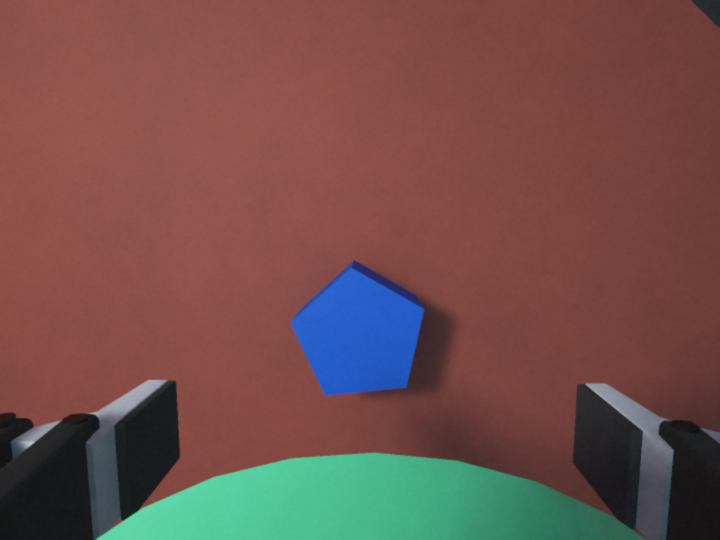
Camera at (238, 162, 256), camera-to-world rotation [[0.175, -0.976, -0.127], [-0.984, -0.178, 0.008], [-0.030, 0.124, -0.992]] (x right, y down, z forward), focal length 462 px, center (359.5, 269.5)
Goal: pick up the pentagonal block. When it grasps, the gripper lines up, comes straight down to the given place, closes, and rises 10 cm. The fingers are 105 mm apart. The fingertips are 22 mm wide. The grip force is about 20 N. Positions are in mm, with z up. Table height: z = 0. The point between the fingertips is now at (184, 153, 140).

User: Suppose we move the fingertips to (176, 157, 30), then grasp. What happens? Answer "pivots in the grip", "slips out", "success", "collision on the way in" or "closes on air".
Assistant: success

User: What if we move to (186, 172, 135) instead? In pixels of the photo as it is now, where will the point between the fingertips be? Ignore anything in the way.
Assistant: (306, 394)

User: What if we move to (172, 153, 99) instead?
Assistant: (367, 402)

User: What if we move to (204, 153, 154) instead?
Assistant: (389, 368)

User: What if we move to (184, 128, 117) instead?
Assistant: (452, 402)
